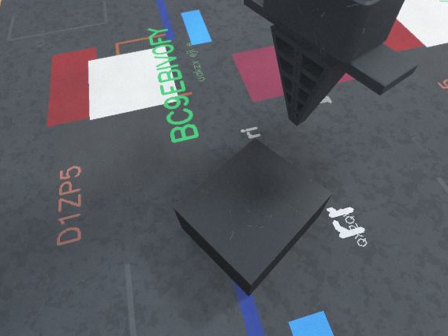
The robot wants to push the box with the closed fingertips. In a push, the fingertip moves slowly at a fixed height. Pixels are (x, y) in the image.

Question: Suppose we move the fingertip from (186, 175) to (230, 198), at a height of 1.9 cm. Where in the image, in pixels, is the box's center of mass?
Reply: (252, 212)

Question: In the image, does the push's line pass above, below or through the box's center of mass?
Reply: Through it

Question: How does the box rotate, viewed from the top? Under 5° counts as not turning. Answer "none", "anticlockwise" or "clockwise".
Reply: none
